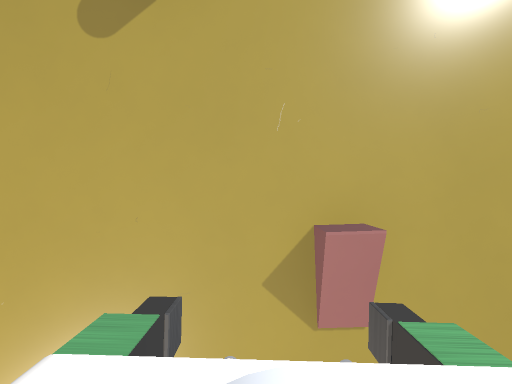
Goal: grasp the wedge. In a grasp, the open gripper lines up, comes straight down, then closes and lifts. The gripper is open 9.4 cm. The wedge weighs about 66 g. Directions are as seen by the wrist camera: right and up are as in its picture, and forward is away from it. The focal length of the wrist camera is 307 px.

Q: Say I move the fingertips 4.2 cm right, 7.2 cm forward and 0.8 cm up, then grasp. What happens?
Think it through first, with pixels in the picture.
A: Open fingertips: [262, 268] and [389, 271]
Their height above the table: 1.4 cm
Way in: clear.
The fingers overlap it by 1.9 cm from their tips.
Width at the pads: 3.8 cm
Once gripped, the pads press on it head-on.
Weight: about 66 g
Center of mass: [345, 264], 0.4 cm horizontally from the middle of where it's gripped
The pads can hold that.
Answer: It's held firmly, and lifts cleanly.
